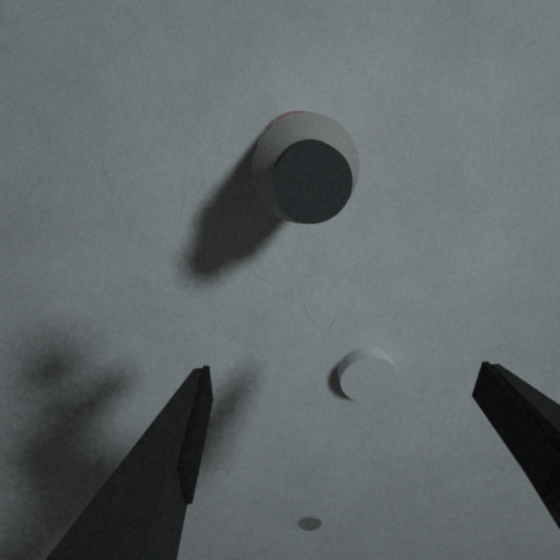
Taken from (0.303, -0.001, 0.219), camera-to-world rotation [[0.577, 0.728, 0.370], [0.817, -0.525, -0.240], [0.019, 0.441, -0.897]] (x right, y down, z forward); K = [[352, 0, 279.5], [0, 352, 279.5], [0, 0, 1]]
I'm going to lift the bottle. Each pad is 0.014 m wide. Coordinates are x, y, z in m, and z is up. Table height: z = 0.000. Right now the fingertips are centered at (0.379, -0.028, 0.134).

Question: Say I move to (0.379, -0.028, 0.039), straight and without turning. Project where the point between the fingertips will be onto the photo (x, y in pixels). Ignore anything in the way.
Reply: (313, 262)

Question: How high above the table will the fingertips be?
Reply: 0.039 m

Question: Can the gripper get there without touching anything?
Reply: Yes
